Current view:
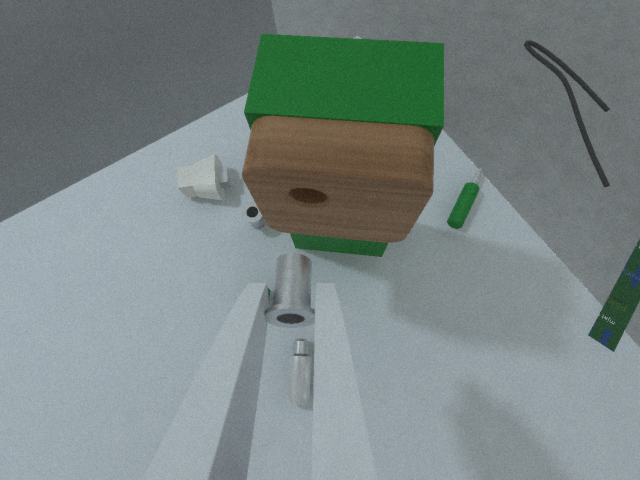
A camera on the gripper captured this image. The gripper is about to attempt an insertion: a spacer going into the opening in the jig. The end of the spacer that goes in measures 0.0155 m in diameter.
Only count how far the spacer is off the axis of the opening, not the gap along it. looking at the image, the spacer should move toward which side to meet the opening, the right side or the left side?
the right side
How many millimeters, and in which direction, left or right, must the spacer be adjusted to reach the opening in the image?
2.3 mm, right
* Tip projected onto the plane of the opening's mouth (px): (303, 197)
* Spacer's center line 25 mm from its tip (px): (290, 318)
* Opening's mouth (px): (307, 198)
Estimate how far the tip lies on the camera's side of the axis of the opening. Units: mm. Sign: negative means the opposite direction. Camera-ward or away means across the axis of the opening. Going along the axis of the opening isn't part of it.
0.6
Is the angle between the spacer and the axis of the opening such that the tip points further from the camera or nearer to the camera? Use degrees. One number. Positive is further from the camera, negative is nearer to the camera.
16
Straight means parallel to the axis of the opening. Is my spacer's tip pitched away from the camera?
Yes.
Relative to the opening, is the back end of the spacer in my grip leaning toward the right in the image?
Yes
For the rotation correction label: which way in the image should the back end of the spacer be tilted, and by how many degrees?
Left, 5°
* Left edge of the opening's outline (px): (288, 195)
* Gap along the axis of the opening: 31.2 mm
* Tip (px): (293, 262)
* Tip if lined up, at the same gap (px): (298, 263)
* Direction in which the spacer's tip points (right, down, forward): [0.00, -0.83, 0.55]
